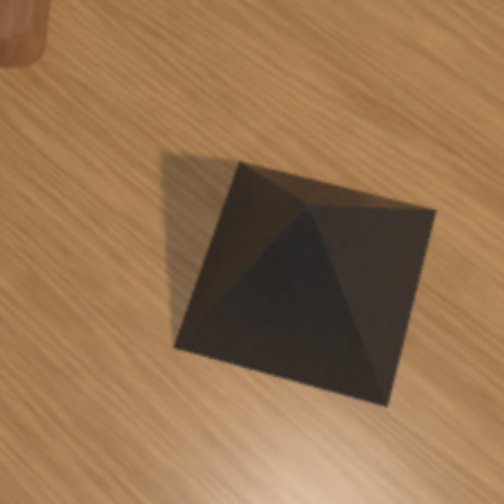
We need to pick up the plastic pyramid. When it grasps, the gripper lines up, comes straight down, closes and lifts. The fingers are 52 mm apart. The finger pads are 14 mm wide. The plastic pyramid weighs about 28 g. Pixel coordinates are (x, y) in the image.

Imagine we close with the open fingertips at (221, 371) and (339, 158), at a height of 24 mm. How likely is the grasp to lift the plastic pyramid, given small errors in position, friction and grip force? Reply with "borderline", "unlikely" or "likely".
borderline
